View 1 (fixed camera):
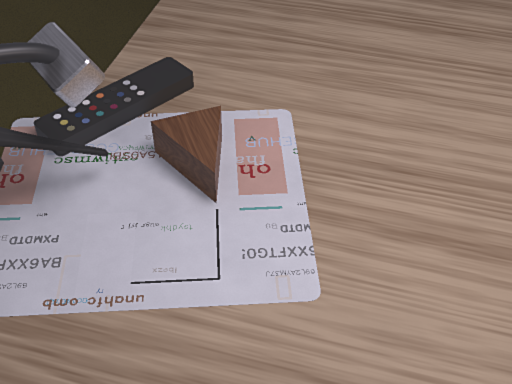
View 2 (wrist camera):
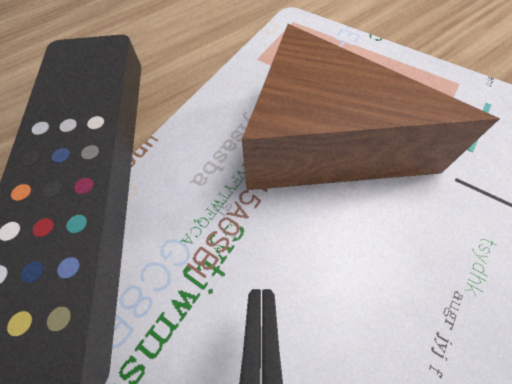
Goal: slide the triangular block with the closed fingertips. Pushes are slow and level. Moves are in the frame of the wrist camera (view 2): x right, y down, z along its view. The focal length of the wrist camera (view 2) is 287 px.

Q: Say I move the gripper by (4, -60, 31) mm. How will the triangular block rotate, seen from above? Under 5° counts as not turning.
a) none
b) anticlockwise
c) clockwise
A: c

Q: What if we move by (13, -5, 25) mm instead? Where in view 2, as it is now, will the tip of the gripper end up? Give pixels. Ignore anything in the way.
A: (295, 257)

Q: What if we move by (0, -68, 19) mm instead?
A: (260, 80)

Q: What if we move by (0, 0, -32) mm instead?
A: (265, 358)

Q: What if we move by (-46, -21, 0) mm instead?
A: (100, 220)
